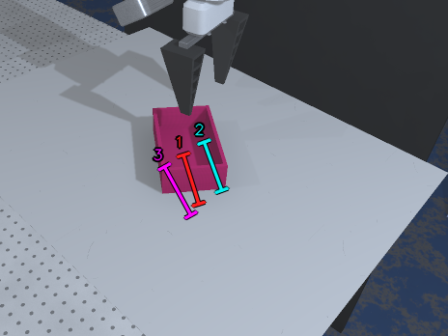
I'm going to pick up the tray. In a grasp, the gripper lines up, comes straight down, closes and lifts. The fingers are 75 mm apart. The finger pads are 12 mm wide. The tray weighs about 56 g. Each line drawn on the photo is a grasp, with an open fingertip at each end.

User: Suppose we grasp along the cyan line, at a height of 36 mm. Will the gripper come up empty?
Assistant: Yes.
